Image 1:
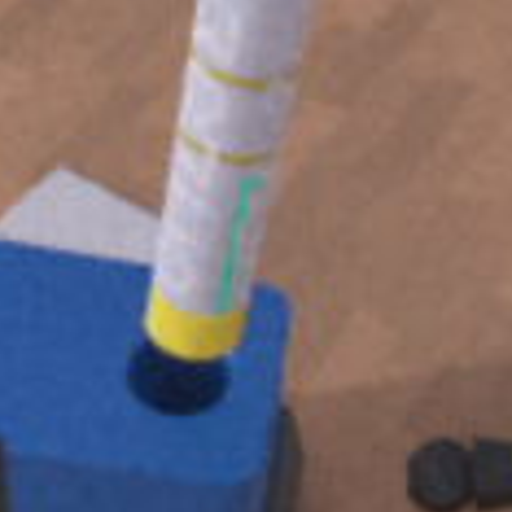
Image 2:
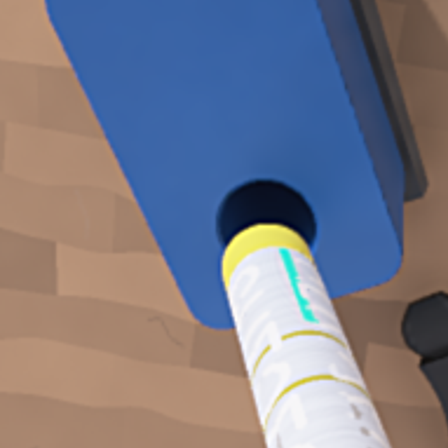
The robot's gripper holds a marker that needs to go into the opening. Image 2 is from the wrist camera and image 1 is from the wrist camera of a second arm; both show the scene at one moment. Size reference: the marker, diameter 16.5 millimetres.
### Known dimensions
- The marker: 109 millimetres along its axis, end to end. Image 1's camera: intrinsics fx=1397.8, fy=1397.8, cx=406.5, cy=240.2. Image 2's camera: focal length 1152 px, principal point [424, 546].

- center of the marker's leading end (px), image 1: [193, 330]
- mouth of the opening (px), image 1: [181, 370]
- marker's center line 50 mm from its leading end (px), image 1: [238, 91]
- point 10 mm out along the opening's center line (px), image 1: [182, 339]
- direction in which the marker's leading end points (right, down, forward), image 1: [-0.23, 0.77, 0.59]
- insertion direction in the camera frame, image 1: [-0.14, 0.63, 0.76]
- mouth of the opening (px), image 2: [267, 229]
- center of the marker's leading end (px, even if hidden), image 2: [267, 265]
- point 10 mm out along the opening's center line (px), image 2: [262, 251]
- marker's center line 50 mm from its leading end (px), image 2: [313, 403]
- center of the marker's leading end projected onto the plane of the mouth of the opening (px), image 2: [273, 237]
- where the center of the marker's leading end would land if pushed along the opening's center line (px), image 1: [192, 370]

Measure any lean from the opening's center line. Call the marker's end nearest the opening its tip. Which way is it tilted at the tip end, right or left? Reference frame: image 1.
left

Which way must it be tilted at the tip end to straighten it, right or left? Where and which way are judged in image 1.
right

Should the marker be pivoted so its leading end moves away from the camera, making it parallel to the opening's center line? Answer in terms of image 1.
yes

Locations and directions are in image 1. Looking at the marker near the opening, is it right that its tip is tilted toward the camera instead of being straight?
Yes

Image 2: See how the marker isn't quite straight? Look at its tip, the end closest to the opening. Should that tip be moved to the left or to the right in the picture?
Right

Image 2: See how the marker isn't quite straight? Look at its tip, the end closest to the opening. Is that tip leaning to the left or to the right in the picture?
Left
